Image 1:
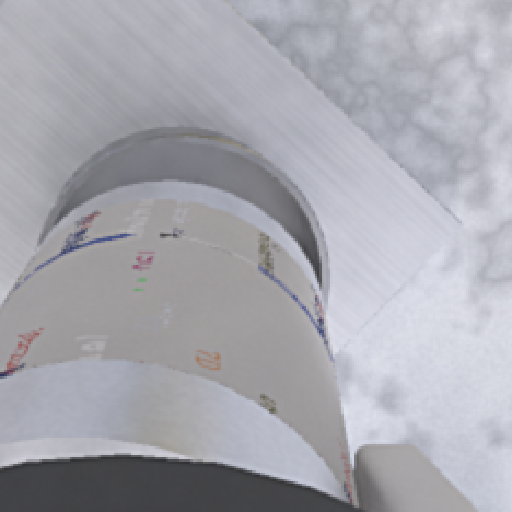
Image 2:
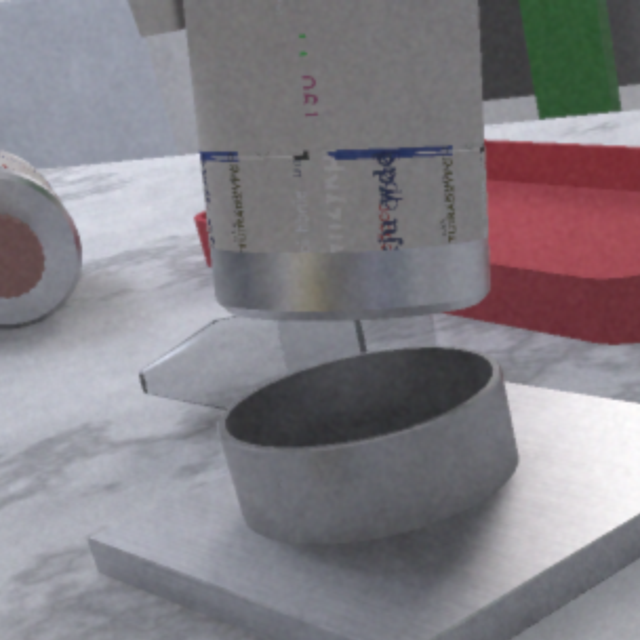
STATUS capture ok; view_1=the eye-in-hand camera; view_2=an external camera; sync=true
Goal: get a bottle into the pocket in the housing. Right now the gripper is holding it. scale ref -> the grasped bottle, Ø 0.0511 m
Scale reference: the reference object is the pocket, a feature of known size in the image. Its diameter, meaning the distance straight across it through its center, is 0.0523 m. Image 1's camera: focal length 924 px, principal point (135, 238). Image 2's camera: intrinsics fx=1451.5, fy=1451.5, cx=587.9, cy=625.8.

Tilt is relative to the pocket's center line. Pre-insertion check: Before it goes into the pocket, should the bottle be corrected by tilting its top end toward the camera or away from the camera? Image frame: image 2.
Its top end should be tilted 7° toward the camera.
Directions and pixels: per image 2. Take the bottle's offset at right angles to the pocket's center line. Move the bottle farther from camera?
No
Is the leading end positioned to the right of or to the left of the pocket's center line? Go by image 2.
right
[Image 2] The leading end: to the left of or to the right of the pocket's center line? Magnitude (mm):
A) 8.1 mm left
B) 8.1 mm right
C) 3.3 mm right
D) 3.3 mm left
C
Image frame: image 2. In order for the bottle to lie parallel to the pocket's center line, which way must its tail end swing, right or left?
left
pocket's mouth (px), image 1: (181, 283)
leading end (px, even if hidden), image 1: (170, 323)
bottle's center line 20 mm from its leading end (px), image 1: (159, 380)
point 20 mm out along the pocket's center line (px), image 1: (188, 313)
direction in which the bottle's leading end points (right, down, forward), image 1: [0.12, -0.34, 0.93]
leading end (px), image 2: (355, 303)
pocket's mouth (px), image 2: (359, 393)
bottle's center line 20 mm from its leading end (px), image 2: (347, 193)
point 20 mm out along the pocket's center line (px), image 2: (334, 292)
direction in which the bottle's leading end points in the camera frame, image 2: [0.02, 0.94, 0.34]
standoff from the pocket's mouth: 16.6 mm
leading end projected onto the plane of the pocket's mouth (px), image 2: (375, 387)
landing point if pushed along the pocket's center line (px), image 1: (166, 298)
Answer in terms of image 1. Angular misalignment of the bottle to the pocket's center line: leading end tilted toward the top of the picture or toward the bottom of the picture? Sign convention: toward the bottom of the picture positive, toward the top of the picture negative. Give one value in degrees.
-9
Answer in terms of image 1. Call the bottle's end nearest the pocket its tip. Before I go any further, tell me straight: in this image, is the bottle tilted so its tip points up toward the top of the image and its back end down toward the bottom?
Yes
